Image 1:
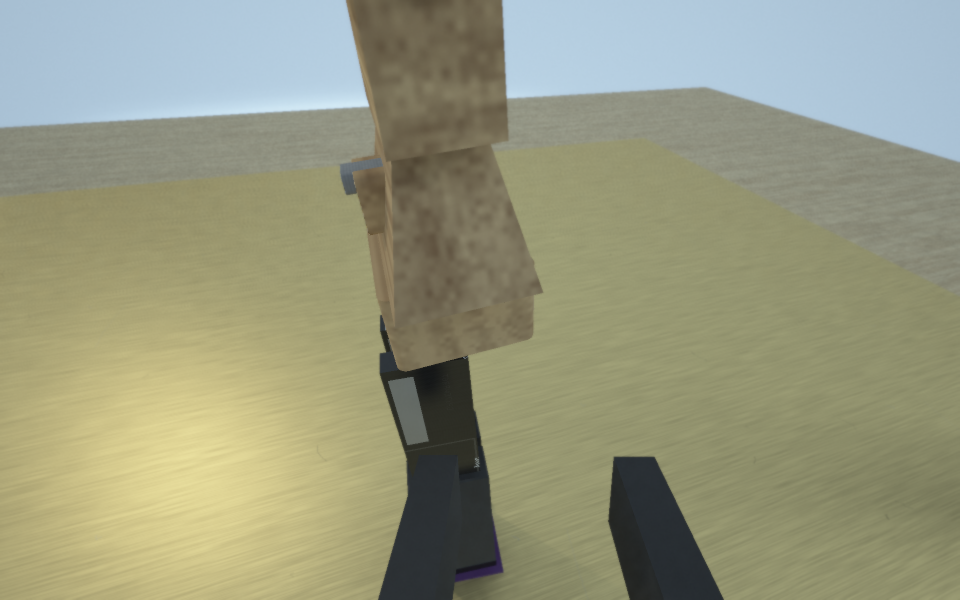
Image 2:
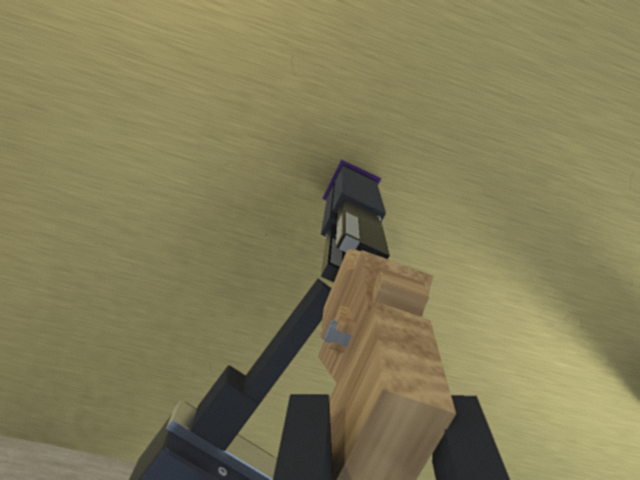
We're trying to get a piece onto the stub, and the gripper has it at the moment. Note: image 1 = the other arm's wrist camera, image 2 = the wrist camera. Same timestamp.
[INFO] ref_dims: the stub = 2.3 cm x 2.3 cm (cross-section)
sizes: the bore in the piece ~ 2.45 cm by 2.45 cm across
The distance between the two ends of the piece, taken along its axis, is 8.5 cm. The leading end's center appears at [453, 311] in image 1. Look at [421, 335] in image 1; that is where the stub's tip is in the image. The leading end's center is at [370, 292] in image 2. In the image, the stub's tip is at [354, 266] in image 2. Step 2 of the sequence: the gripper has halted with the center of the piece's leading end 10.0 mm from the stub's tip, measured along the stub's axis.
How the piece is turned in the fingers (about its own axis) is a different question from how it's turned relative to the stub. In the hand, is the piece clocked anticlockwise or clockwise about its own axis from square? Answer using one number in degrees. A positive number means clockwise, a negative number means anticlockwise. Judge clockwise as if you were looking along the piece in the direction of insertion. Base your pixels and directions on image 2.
22
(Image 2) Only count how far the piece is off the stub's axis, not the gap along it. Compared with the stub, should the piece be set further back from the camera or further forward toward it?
Further forward
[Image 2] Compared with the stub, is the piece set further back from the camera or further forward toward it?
Further back
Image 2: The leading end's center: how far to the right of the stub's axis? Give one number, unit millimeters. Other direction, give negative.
6
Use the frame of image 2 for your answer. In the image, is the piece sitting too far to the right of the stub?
Yes
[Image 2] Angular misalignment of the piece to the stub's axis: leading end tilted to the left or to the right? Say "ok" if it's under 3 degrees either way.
ok
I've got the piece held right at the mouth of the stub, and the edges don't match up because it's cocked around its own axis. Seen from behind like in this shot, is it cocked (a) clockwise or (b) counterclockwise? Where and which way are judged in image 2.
b
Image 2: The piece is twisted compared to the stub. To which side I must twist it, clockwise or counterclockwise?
Clockwise
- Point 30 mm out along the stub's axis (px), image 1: [402, 242]
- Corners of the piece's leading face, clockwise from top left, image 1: [383, 289], [494, 264], [536, 338], [398, 374]
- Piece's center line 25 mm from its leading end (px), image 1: [440, 226]
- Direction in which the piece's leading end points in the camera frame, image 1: [0.07, 0.77, 0.63]
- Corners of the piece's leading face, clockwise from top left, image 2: [348, 247], [421, 272], [391, 335], [322, 311]
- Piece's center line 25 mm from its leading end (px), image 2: [373, 324]
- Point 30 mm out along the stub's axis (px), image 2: [356, 299]
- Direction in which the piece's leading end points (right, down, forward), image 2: [0.06, -0.34, 0.94]
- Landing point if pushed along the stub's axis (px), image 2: [369, 282]
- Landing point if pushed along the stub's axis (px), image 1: [456, 339]
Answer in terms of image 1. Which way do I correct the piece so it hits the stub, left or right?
left
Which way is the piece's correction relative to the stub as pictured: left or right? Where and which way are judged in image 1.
Left
